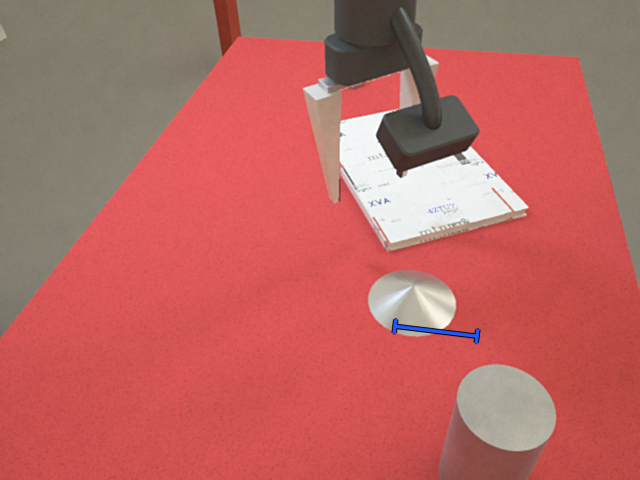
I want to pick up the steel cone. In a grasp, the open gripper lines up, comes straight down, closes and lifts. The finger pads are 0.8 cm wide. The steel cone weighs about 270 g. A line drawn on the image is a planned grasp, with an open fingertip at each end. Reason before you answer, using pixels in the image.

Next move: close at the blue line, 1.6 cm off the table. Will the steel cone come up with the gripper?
Open fingertips: (394, 326) and (477, 336)
Way in: clear.
Between the pads: nothing. They close 1.6 cm short of it.
Answer: No.
